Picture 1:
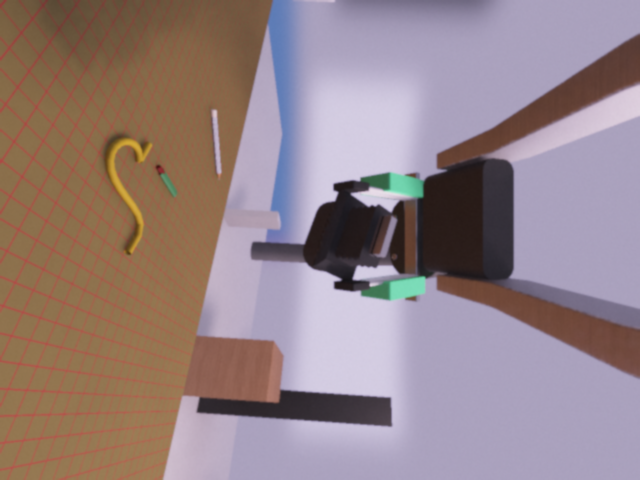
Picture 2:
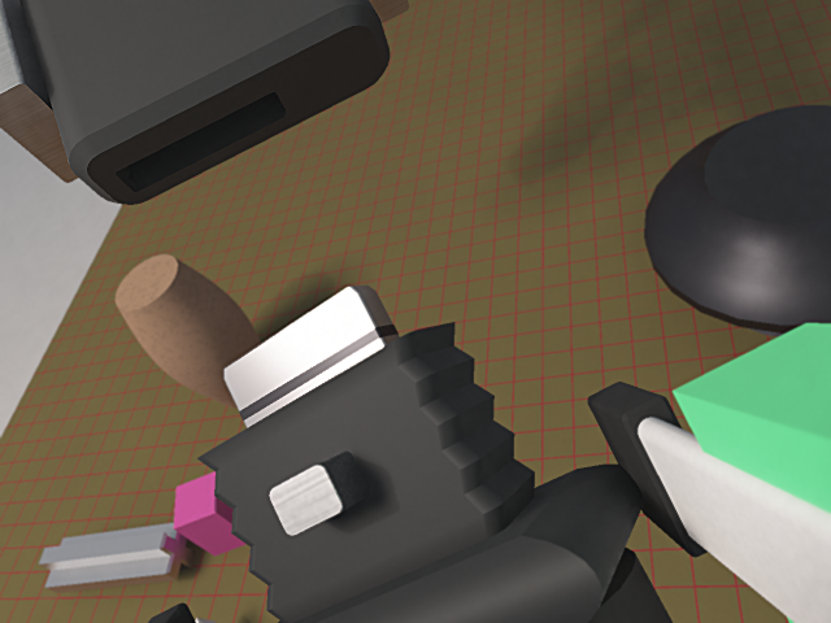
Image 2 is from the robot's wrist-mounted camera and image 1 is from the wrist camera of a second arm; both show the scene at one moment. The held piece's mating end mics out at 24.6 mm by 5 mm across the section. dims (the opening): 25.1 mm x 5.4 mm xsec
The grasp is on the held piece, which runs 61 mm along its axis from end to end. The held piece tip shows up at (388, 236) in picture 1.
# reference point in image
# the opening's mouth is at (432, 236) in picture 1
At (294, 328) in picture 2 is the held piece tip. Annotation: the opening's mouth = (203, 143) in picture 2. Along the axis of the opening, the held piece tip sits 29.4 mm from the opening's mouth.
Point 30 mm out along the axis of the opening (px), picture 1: (398, 236)
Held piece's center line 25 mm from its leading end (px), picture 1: (359, 236)
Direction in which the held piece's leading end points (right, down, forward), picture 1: [0.58, 0.01, -0.81]
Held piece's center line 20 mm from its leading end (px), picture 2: (360, 463)
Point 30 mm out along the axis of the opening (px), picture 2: (274, 314)
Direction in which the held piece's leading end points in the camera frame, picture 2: [-0.46, -0.88, 0.15]
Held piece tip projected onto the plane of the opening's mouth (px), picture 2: (226, 168)
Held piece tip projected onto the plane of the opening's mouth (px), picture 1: (421, 235)

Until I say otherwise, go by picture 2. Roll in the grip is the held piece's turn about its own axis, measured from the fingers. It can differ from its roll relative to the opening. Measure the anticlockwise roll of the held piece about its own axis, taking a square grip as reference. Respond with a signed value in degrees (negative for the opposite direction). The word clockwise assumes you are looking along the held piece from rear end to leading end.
23

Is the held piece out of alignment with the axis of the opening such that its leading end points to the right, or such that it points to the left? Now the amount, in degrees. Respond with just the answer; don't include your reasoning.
Left, 3°

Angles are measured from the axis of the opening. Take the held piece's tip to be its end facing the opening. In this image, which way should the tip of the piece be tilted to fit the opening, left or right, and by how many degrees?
Right, 3 degrees

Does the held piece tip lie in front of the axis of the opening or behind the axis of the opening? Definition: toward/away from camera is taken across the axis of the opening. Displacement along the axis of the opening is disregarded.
Behind

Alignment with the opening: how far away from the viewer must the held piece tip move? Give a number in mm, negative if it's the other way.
-7

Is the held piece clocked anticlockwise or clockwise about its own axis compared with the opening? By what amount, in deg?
Anticlockwise, 24°

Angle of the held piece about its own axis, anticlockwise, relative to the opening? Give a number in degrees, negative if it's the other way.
24

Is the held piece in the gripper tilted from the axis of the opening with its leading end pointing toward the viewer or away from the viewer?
Toward

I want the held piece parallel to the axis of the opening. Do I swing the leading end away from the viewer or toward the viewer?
Away

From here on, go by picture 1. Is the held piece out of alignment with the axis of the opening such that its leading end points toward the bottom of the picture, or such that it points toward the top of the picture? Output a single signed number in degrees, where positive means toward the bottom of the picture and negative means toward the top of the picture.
1

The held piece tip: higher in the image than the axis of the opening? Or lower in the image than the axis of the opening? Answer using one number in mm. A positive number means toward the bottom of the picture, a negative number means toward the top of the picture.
-1
